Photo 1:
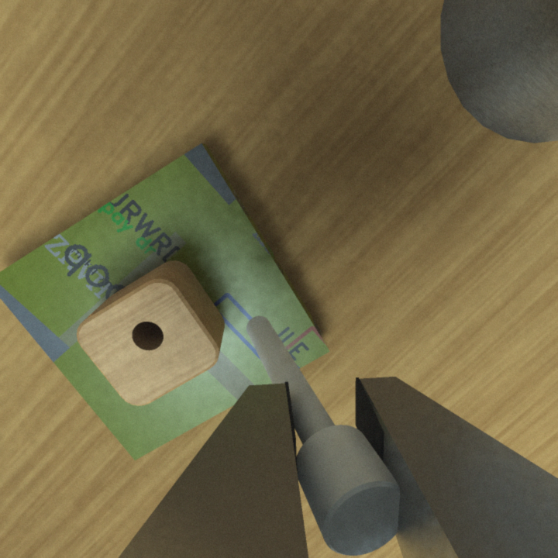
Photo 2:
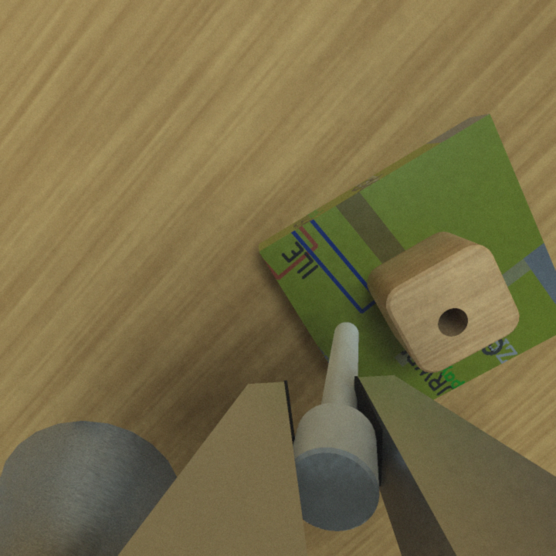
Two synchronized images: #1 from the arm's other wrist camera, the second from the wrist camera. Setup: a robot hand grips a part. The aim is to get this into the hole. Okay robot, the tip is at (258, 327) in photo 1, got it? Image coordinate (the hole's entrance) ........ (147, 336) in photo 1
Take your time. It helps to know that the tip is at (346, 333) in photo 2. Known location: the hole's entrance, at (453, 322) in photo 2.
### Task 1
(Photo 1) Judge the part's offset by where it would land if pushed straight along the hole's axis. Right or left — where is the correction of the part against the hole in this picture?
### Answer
Left

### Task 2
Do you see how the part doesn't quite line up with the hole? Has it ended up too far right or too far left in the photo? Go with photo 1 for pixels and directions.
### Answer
It's ended up too far right.

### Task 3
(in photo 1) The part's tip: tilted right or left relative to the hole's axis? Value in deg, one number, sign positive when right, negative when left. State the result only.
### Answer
-14

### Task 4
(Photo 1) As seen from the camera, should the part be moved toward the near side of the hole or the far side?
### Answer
far

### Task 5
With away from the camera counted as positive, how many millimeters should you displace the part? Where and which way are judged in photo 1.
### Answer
12.4 mm

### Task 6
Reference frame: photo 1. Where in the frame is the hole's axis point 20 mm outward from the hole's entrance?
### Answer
(127, 368)

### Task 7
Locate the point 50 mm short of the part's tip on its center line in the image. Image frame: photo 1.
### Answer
(323, 443)

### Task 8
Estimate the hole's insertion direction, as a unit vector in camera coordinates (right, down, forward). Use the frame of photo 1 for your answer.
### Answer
[-0.04, -0.27, 0.96]

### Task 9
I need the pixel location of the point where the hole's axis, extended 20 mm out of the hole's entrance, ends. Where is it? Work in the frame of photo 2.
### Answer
(488, 352)

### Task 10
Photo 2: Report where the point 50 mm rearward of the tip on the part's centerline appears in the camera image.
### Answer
(337, 427)

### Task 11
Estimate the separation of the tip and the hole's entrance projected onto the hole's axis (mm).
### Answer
0.9 mm

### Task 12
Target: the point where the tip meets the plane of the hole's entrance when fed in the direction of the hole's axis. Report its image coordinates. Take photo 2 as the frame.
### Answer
(345, 332)

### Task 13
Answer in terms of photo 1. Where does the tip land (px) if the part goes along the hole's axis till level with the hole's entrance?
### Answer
(258, 325)

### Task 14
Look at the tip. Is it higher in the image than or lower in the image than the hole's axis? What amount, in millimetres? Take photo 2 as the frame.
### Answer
Lower, 2.5 mm

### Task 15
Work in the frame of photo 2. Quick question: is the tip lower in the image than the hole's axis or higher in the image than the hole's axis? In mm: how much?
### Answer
Lower, 2.5 mm
